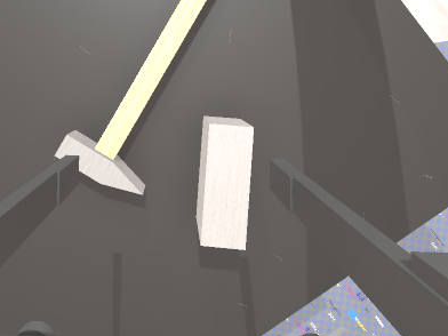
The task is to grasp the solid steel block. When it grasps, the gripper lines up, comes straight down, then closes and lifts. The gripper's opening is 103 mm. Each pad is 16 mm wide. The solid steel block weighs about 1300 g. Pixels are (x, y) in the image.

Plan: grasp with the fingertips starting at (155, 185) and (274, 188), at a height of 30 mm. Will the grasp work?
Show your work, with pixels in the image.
Way in: clear.
The fingers overlap it by 16 mm from their tips.
Width at the pads: 37 mm
Once gripped, the pads press on it head-on.
Weight: about 1300 g
Center of mass: (222, 176), 7 mm horizontally from the middle of where it's gripped
The pads can hold that.
Answer: Yes.
